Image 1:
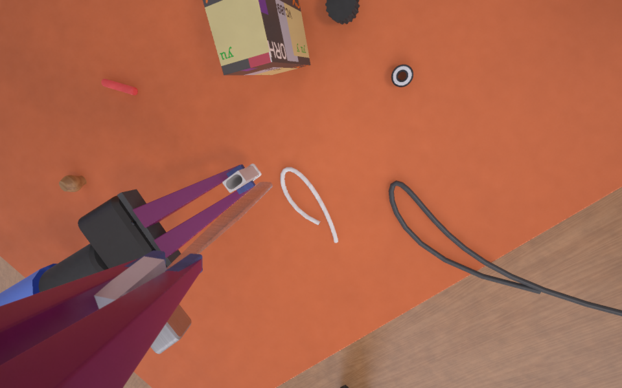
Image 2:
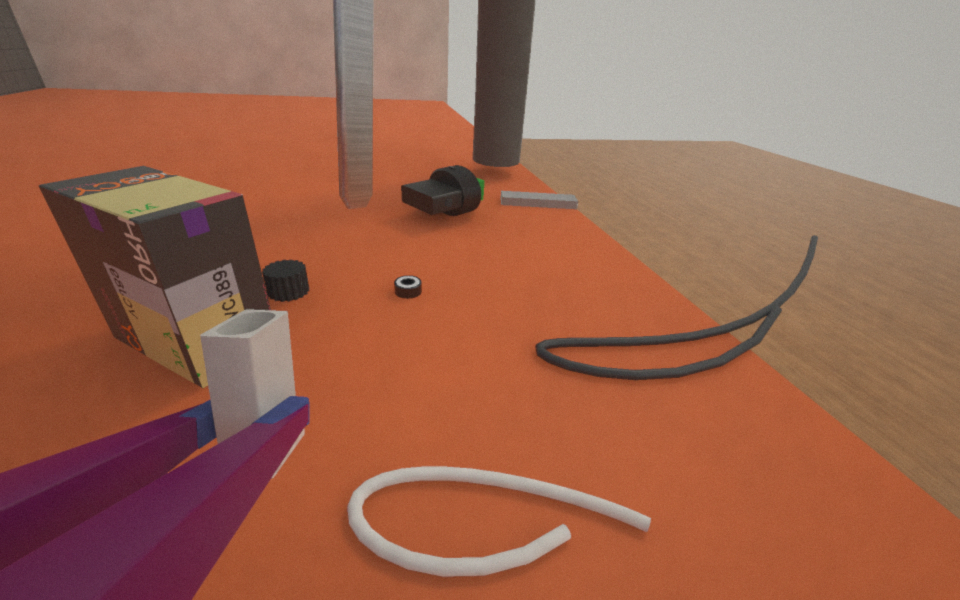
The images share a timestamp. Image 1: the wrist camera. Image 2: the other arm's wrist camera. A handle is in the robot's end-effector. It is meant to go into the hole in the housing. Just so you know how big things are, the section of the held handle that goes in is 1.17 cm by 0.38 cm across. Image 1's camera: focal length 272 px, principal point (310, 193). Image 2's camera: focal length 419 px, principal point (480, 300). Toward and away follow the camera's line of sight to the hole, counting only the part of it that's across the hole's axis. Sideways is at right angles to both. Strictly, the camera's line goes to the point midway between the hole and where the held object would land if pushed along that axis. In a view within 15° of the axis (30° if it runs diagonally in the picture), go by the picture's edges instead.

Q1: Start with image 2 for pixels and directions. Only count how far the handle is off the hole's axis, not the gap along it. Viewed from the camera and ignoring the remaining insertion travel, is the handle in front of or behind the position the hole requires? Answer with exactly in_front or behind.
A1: behind
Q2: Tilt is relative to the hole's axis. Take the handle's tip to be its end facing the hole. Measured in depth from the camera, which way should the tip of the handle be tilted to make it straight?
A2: Toward the camera
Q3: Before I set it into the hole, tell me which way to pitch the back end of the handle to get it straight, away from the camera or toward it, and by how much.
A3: Away from the camera by 10°
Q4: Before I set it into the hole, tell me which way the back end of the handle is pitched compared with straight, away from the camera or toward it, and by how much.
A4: Toward the camera by 10°
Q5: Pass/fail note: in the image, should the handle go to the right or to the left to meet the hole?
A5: To the left
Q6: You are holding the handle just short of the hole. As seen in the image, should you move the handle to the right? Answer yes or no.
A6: No
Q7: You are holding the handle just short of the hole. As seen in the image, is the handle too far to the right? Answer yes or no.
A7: Yes
